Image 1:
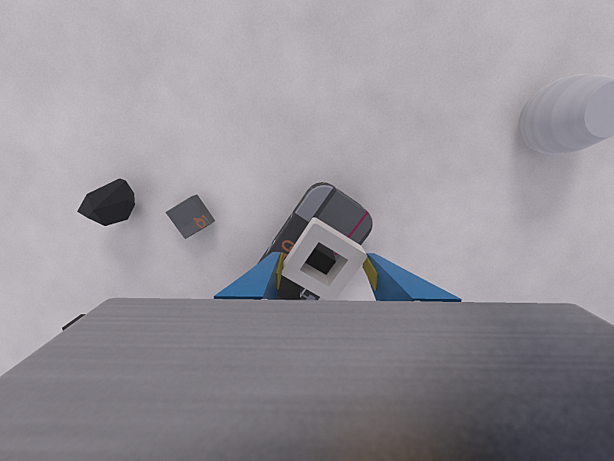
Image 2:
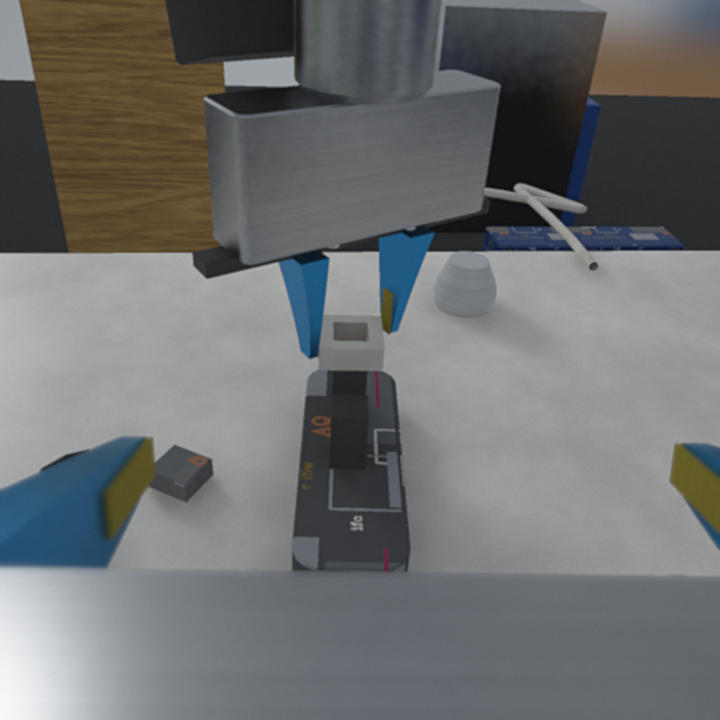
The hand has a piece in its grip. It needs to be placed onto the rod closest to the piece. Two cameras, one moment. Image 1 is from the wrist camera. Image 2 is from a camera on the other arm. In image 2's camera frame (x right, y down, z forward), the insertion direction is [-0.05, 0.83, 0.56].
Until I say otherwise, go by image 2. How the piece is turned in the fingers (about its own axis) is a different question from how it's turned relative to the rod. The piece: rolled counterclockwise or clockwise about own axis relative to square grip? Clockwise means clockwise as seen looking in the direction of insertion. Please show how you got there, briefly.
Across its leading end, its midline runs from (318, 352) to (381, 353)
Square in the fingers, that would run from (323, 361) to (375, 344)
So it's rolled about 32° clockwise
Answer: clockwise
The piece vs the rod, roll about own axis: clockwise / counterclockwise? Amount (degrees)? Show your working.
Across its leading end, its midline runs from (318, 352) to (381, 353)
Matched to the rod, that would run from (318, 351) to (381, 354)
So it's rolled about 2° counterclockwise
Answer: counterclockwise, 2 deg
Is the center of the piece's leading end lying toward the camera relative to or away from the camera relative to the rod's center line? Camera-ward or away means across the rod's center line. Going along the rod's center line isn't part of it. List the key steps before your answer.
Image 2: leading end at (349, 352), rod at (350, 361)
Image 1: leading end at (322, 255), rod at (314, 265)
Let g be the gap along the axis, d the offset away from image 2's camera, and s the offset to the right in image 2
s ≈ -0.3 mm
In image 2 it looks 3.6 mm out along the axis: 0.83 g + 0.56 d = 3.6
In image 1 it looks -4.3 mm out along the axis: 0.42 g - 0.69 d + 0.59 s = -4.3
Solving: g = 0.2 mm, d = 6.1 mm
Answer: away
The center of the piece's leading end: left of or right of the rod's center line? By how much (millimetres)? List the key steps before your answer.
Leading end at (349, 352), rod at (350, 361)
Gap along the axis ≈ 0.2 mm
Pushed straight on, it lands at (349, 353)
Its miss has a component of 0.6 px left
Scale that way ≈ 2.38 px/mm
Offset = 0.6 / 2.38 = 0.3 mm
Answer: left, 0.3 mm
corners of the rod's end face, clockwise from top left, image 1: (310, 245), (336, 261), (318, 284), (293, 269)
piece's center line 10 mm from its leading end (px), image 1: (323, 264)
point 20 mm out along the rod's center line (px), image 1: (316, 287)
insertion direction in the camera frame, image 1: [0.00, -0.26, 0.96]
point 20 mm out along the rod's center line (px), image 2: (352, 320)
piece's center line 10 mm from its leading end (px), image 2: (350, 332)
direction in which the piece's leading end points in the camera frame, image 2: [-0.05, 0.83, 0.56]
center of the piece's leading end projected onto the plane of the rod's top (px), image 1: (322, 255)
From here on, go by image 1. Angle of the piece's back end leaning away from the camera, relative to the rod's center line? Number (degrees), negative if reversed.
0
